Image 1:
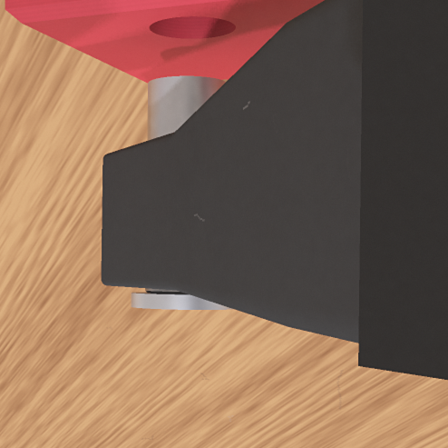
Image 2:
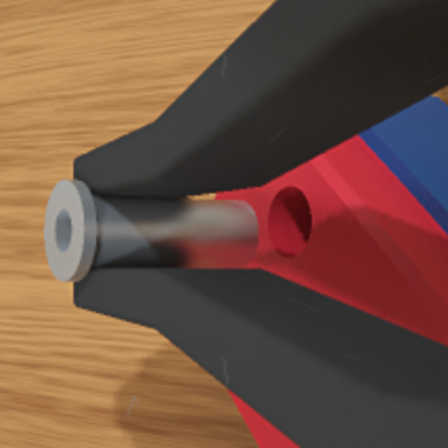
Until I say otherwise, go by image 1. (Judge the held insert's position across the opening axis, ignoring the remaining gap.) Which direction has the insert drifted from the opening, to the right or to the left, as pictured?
It has drifted to the left.

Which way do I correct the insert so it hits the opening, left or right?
right

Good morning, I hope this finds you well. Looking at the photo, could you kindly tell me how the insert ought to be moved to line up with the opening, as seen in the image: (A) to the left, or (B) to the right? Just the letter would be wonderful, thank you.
B

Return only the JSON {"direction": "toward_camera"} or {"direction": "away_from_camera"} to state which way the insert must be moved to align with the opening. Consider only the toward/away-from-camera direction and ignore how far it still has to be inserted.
{"direction": "toward_camera"}

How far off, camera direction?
5.5 mm too far from the camera.

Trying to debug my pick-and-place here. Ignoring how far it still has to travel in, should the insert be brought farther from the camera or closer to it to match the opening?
Closer
